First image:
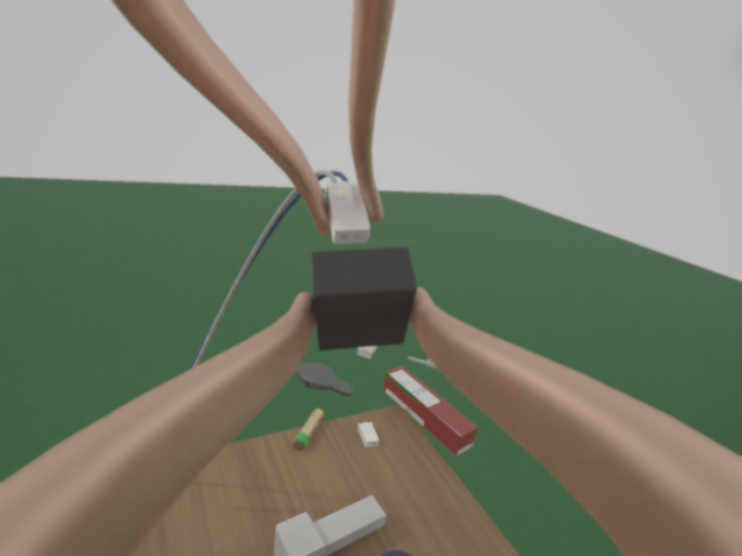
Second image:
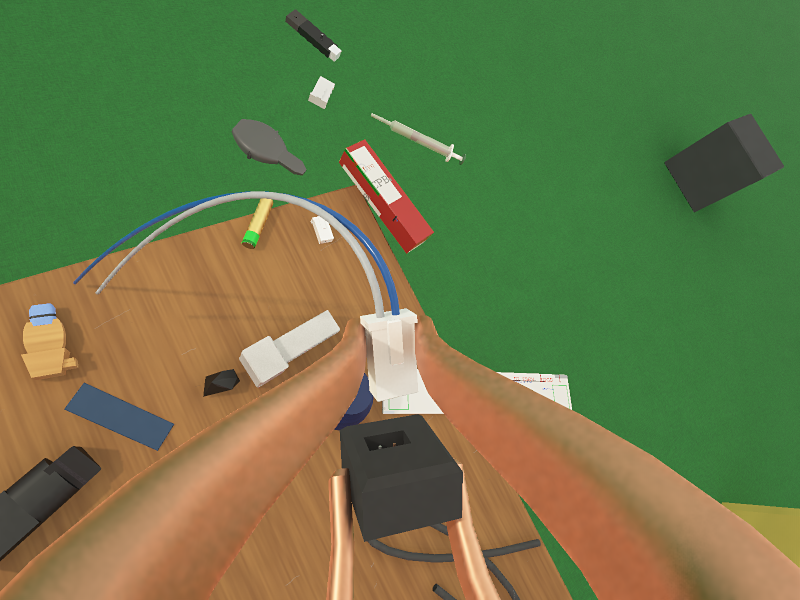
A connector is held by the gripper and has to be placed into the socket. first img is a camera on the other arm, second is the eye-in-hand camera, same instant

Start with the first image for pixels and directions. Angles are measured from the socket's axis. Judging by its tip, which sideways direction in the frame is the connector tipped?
Right
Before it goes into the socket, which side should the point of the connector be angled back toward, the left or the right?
It should be angled back toward the left.
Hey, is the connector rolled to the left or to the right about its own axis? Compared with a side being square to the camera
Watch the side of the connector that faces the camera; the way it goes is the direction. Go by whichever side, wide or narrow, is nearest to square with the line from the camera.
right
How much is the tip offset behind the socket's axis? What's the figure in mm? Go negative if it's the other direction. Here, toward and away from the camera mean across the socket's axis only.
-2.6
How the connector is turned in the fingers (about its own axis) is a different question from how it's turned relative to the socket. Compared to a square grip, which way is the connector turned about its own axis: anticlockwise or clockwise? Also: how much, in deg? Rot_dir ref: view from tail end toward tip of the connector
anticlockwise, 19.1°
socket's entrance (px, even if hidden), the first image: [351, 281]
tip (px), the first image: [351, 237]
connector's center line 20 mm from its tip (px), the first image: [343, 194]
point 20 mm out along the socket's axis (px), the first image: [345, 232]
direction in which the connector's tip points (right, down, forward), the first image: [0.16, 0.80, -0.57]
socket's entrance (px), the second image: [387, 440]
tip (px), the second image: [393, 392]
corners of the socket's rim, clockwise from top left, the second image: [363, 437], [403, 430], [411, 443], [369, 451]
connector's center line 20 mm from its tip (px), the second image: [388, 321]
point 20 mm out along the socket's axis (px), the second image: [385, 374]
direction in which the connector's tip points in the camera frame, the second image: [0.06, 0.96, 0.27]
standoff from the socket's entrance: 15.6 mm
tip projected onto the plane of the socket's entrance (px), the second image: [395, 444]
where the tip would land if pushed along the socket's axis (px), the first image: [356, 275]
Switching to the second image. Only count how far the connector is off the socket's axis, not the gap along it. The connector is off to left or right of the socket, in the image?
Right
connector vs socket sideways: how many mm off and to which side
2.1 mm, right
